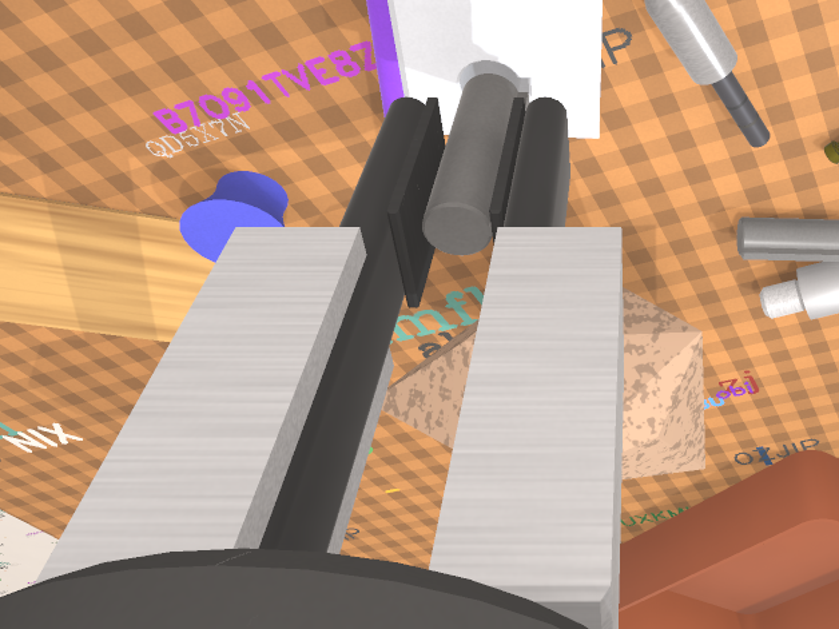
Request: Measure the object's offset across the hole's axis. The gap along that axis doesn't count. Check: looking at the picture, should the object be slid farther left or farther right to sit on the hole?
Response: Farther left
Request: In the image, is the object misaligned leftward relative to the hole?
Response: No
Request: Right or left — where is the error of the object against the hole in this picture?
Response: Right
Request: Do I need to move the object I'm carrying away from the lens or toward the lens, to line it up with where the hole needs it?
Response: I need to move it away from the lens.
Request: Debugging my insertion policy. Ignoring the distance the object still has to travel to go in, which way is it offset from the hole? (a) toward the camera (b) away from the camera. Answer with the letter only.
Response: a
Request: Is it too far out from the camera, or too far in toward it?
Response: Too far in toward the camera, 4.7 mm.
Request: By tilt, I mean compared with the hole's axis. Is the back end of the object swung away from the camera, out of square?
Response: No
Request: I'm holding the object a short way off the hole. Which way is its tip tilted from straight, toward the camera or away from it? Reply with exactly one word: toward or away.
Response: away
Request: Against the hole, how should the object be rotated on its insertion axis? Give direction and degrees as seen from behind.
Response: Clockwise 3°
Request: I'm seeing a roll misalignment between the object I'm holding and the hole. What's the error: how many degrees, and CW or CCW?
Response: 3° CCW
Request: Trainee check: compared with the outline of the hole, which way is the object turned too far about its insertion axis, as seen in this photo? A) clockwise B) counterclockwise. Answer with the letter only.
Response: B
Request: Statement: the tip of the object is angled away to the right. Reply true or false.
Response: true
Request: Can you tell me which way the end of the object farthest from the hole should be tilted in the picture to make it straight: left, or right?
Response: Right
